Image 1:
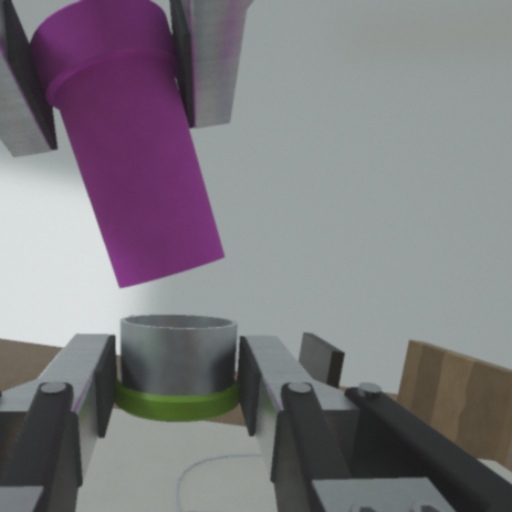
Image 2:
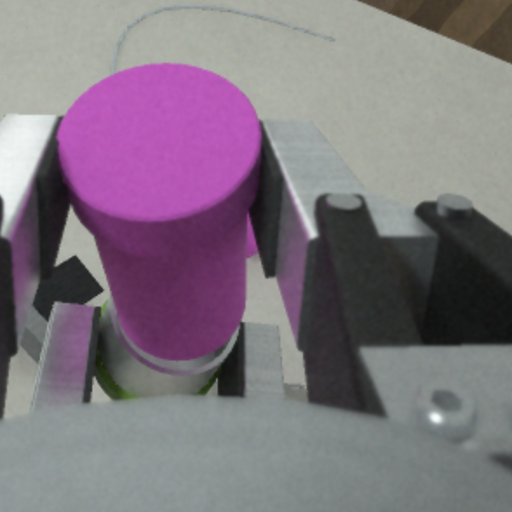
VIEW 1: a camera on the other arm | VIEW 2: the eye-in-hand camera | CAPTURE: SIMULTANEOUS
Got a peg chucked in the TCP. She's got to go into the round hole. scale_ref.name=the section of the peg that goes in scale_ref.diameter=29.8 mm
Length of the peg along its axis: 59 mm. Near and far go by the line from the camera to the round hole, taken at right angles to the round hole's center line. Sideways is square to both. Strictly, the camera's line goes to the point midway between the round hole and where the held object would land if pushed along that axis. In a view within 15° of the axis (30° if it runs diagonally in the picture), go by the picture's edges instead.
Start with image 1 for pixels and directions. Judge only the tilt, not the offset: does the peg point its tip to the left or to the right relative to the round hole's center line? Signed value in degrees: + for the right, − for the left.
+19
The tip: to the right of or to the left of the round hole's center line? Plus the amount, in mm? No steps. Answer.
left, 2 mm
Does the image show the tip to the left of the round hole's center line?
yes
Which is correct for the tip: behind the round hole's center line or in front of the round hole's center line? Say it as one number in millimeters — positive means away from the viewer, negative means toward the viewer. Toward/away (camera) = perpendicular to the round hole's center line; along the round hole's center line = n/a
-4
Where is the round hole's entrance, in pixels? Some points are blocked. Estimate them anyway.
[179, 320]
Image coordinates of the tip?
[172, 272]
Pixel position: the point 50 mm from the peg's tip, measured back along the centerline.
[112, 76]
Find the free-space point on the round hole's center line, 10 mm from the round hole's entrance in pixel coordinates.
[180, 285]
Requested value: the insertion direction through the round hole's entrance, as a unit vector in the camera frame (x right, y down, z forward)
[-0.04, 0.99, 0.15]
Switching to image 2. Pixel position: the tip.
[181, 296]
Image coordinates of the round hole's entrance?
[176, 309]
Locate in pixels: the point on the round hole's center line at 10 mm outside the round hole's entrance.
[187, 289]
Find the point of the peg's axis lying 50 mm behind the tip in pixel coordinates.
[163, 165]
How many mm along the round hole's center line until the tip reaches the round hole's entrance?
14 mm
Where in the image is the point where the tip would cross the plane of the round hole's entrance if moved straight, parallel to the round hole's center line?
[167, 323]
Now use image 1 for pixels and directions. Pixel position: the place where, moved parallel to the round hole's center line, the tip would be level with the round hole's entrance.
[171, 322]
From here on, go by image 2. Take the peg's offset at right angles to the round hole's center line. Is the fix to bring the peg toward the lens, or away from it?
Away from the lens, 5 mm.
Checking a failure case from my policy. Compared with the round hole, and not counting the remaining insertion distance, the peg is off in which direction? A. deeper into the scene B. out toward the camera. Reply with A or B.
B
